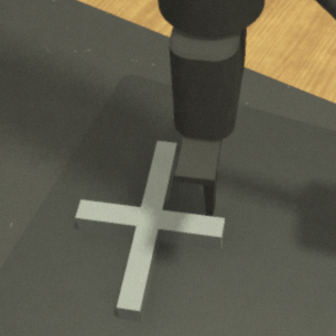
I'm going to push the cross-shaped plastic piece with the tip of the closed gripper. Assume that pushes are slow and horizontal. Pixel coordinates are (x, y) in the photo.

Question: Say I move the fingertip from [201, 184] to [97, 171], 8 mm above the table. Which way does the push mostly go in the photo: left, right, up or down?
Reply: left

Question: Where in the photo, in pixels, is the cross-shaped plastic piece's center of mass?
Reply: [150, 224]

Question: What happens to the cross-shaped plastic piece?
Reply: It slides, and turns counterclockwise by about 45° (seen from above).
